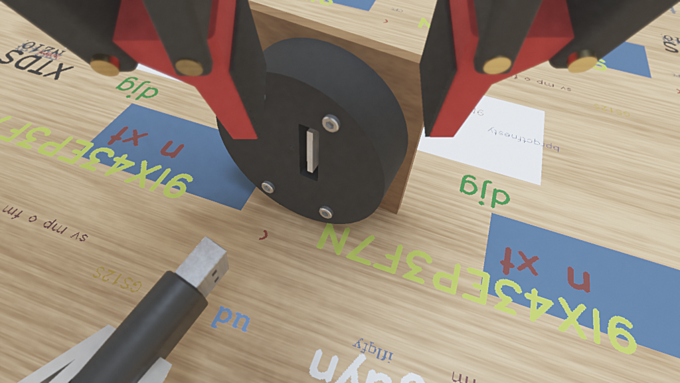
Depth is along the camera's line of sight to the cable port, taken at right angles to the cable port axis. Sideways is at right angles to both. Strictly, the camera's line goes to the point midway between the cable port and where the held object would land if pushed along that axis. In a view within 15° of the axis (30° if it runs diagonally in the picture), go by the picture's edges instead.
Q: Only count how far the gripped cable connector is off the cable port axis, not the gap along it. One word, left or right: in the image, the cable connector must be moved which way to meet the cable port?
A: right
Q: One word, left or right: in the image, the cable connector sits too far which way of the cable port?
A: left
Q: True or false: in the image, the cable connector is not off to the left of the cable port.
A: False
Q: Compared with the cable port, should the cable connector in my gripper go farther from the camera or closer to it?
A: It should go closer to the camera.
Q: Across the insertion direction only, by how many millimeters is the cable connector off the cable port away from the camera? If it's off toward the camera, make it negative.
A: +3.1 mm
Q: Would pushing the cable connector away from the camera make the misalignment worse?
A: Yes
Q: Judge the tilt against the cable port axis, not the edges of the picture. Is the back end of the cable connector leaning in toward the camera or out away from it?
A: away
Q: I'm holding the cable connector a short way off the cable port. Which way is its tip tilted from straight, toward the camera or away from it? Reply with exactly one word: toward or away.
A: toward
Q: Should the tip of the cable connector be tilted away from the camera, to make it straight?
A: Yes
